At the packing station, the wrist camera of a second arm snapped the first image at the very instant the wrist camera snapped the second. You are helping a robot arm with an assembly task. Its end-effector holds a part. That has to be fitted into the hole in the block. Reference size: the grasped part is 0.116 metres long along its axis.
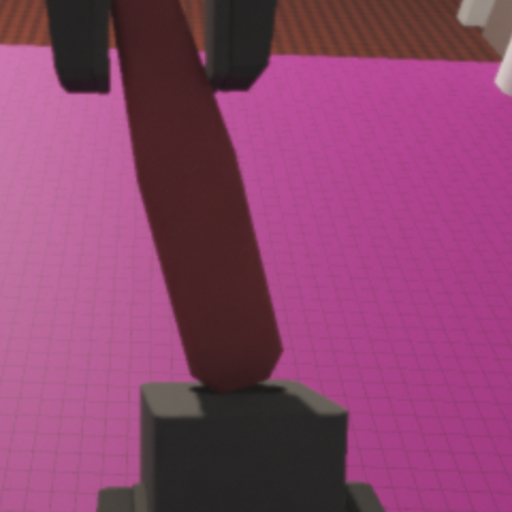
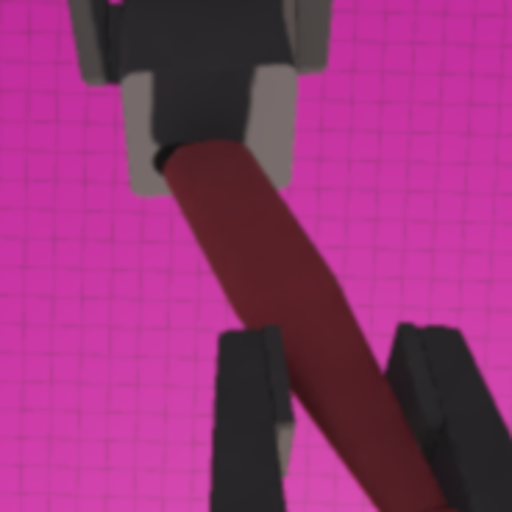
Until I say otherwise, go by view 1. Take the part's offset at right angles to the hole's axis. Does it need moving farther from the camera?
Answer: Yes.
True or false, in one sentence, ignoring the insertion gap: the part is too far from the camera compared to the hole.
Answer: False, it is not too far from the camera.
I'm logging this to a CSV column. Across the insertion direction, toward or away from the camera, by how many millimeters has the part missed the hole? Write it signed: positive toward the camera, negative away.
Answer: 3.0
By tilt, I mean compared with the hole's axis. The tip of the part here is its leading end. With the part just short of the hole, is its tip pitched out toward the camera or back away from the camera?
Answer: Back away from the camera
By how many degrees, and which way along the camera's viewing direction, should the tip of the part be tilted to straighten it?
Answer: 8° toward the camera
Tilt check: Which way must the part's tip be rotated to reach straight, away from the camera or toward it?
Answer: The tip must be rotated 8° toward the camera.
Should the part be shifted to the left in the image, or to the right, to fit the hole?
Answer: It should be shifted to the left.
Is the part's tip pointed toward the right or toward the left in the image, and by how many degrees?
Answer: Toward the right, 15°
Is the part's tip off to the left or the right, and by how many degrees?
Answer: The right, 15°
